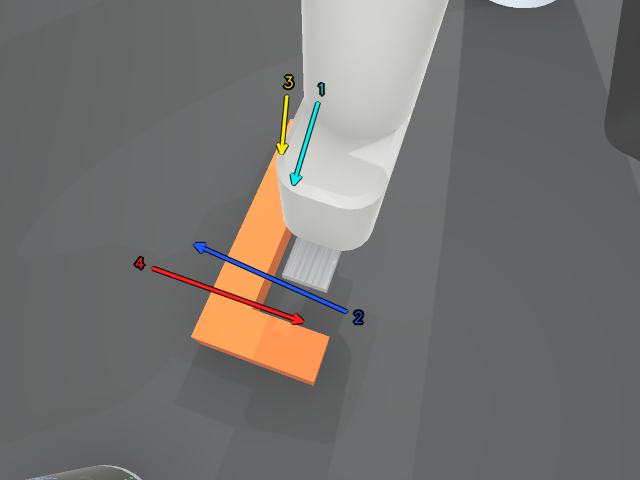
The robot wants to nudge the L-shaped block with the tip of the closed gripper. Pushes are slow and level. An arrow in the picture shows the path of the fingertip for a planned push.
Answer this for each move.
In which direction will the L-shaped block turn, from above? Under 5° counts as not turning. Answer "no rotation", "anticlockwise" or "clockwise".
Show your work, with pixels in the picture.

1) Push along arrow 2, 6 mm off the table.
Center of mass: (270, 256)
Path: (346, 311) to (195, 244)
Looking along the push, its line passes 10 mm left of the center of mass.
Pushing on the left turns it clockwise.
Answer: clockwise
